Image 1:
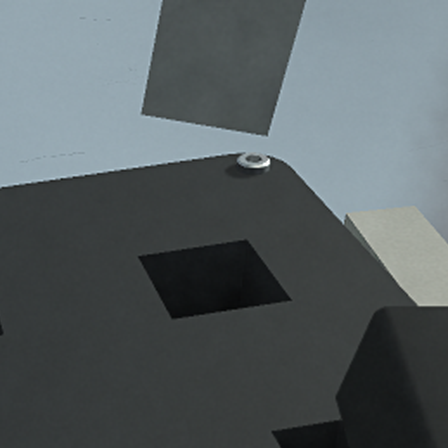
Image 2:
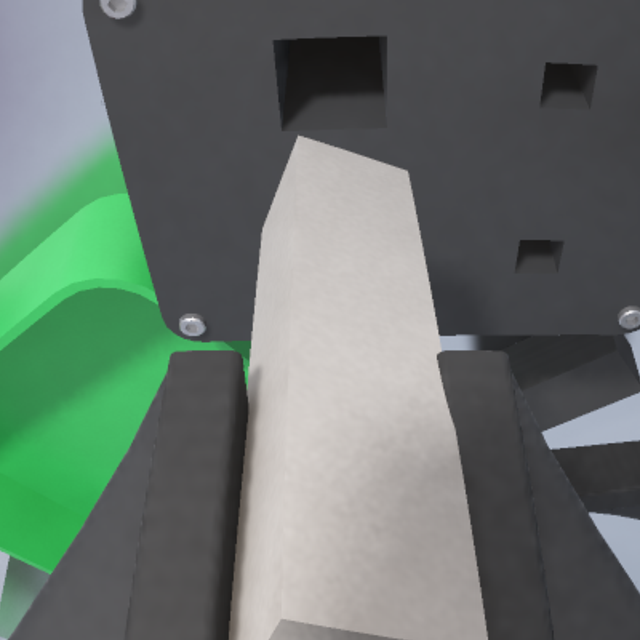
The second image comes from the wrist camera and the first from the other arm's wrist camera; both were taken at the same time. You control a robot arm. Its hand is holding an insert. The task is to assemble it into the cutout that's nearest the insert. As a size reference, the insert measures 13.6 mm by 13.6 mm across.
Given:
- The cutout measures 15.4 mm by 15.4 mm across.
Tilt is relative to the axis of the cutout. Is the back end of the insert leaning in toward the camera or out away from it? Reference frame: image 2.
toward
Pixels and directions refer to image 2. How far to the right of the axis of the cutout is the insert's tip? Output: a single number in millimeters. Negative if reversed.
0.3
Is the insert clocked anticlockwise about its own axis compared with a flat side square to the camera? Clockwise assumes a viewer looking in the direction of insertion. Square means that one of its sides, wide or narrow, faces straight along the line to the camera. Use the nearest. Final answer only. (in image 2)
no
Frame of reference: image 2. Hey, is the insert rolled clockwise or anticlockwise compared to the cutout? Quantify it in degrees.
23 deg clockwise
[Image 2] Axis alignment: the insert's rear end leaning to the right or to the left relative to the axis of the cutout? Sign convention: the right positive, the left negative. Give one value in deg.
1
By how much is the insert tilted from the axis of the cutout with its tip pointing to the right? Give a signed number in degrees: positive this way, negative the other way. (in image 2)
-1
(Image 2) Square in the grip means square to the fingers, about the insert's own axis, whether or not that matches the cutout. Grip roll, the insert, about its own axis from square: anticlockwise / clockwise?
clockwise
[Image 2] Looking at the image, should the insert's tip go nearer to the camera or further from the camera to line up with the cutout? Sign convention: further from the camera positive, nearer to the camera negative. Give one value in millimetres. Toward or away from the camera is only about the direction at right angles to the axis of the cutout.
-2.4
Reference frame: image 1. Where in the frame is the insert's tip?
(207, 101)
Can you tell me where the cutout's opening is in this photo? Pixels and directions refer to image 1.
(211, 277)
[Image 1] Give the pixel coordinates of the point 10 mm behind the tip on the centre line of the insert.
(229, 10)
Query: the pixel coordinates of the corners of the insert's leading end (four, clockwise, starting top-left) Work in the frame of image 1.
(154, 70), (269, 90), (267, 136), (140, 114)
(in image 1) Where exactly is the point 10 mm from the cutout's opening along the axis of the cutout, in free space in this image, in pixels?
(217, 208)
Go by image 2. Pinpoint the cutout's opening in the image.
(332, 84)
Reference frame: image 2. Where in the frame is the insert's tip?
(333, 200)
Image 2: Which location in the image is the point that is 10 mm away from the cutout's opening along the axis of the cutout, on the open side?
(331, 122)
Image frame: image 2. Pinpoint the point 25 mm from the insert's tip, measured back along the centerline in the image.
(337, 327)
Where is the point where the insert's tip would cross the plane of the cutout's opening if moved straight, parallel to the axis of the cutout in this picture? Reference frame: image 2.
(334, 99)
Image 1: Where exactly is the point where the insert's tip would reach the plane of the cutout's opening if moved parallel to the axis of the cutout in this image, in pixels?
(194, 280)
